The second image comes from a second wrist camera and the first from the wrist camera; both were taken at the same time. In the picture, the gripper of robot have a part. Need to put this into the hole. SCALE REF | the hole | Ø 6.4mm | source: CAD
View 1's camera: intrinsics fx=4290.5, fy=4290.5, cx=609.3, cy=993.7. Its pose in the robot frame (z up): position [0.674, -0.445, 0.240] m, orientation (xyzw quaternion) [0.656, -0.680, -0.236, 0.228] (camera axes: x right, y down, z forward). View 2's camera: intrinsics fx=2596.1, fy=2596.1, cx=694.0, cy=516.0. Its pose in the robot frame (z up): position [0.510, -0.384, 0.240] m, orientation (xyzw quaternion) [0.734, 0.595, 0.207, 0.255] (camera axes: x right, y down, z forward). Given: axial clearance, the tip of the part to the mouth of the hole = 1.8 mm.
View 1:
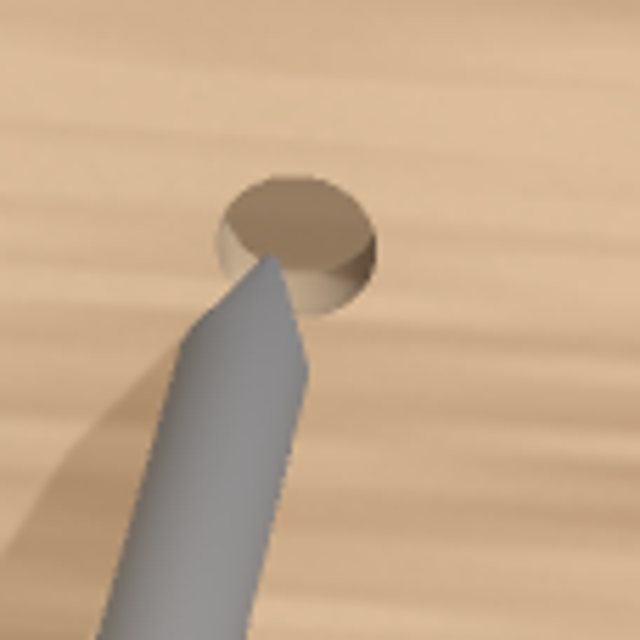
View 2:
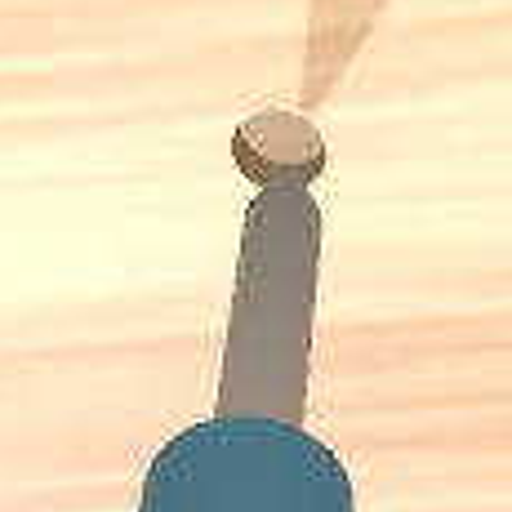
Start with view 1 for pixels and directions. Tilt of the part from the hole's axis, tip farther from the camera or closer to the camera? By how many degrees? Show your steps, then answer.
Tip at [270, 263]
20 mm back along its center line: [193, 553]
If it were straight, that would be at [235, 534]
The difference has a component of 25.4 px farther from the camera
At about 23.53 px/mm, that's 25.4 / 23.53 = 1.1 mm
Its back end leans asin(1.1 / 20) = 3° that way, so its tip points closer to the camera
Final answer: Closer, 3°

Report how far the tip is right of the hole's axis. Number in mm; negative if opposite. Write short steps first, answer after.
Tip at [270, 263], hole at [296, 247]
Gap along the axis ≈ 1.8 mm
Pushed straight in, it lands at [273, 241]
Its miss has a component of 24.2 px left
Scale that way ≈ 25.21 px/mm
Offset = 24.2 / 25.21 = 1.0 mm
Final answer: -1.0

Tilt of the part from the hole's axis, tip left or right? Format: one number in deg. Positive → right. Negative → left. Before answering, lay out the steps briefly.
Tip at [270, 263]
20 mm back along its center line: [193, 553]
If it were straight, that would be at [235, 534]
The difference has a component of 39.5 px left
At about 27.99 px/mm, that's 39.5 / 27.99 = 1.4 mm
Its back end leans asin(1.4 / 20) = 4° that way, so its tip points right
Final answer: 4

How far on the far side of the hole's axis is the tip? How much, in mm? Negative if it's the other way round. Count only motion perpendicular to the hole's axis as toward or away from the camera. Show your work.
View 1: tip at [270, 263], hole at [296, 247]
View 2: tip at [290, 167], hole at [279, 151]
Let g be the gap along the axis, d the offset away from view 1's camera, and s the offset to the right in view 1
s ≈ -1.0 mm
In view 1 it looks 0.7 mm out along the axis: 0.48 g + 0.88 d + 0.01 s = 0.7
In view 2 it looks 0.8 mm out along the axis: 0.52 g - 0.81 d + 0.27 s = 0.8
Solving: g = 1.8 mm, d = -0.2 mm
Final answer: -0.2
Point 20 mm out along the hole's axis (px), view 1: [265, 514]
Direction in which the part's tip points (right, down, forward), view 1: [0.08, -0.65, 0.76]
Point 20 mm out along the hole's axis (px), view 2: [238, 317]
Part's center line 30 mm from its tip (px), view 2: [260, 409]
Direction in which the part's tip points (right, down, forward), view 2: [-0.07, -0.57, 0.82]
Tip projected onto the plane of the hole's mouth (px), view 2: [293, 153]

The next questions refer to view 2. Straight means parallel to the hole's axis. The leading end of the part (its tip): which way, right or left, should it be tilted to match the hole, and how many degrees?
Right, 3°

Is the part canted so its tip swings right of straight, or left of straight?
Left
